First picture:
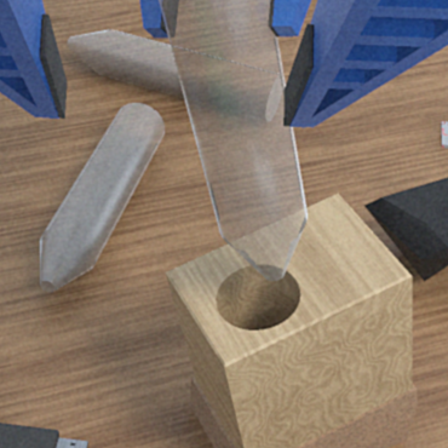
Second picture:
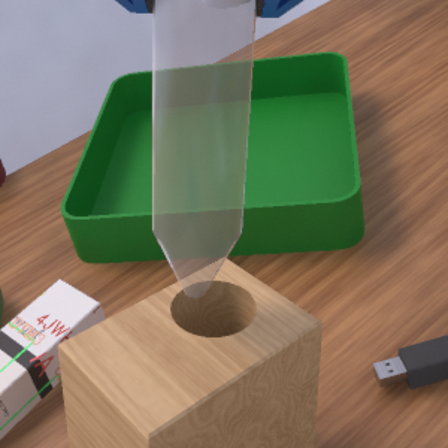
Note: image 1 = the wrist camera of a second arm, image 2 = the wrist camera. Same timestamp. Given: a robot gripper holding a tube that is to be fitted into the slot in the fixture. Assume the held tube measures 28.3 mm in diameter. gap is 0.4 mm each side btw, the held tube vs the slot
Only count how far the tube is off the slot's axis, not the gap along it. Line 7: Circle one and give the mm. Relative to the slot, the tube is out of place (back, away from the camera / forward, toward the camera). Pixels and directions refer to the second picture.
Forward, toward the camera, 3 mm

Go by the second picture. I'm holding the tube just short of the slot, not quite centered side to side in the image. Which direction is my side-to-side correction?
Rightward.

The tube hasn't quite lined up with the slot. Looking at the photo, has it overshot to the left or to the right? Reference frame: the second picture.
It has overshot to the left.

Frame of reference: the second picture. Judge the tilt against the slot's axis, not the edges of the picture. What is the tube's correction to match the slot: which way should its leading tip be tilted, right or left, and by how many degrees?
Right, 2 degrees

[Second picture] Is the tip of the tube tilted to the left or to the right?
The tip is tilted to the left.

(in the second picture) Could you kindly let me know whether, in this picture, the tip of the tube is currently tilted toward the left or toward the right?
The tip is tilted toward the left.
